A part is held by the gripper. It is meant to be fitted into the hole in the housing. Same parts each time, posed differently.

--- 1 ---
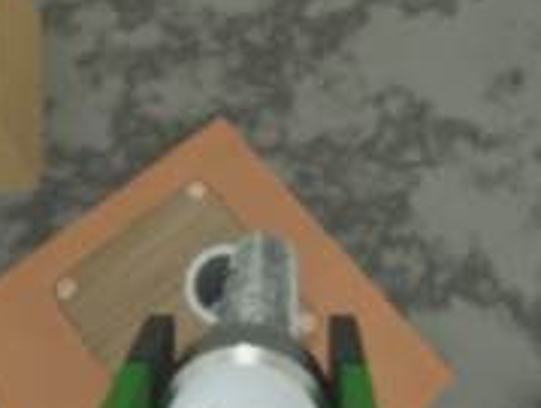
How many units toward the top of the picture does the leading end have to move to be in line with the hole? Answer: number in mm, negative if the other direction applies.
0.7
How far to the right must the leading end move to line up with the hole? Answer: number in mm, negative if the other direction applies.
-12.8
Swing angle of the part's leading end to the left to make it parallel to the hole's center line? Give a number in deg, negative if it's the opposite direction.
3
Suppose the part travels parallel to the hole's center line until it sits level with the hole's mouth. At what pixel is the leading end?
(262, 286)

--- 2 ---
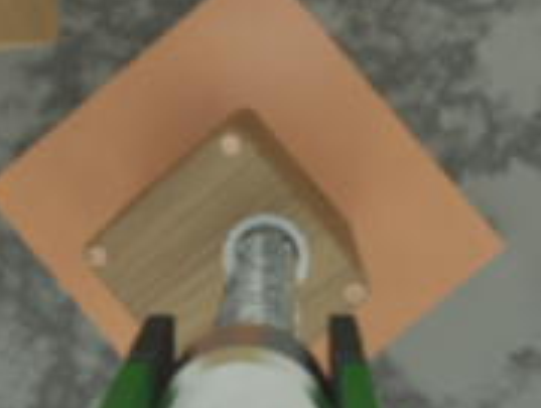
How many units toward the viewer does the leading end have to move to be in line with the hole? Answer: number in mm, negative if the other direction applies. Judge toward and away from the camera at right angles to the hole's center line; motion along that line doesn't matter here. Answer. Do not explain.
0.0
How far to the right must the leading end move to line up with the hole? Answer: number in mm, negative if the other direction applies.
0.0
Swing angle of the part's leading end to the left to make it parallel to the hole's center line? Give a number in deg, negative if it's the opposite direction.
0
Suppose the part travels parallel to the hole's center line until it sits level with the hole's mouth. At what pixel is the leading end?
(265, 257)

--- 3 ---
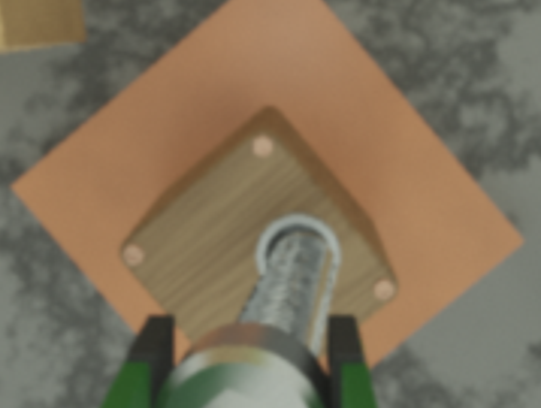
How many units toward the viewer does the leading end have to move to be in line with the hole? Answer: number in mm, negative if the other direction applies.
-1.3
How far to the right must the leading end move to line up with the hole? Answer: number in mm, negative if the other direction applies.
-2.0
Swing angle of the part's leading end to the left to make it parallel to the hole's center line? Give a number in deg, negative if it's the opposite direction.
7
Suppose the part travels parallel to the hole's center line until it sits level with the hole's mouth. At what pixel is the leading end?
(304, 252)
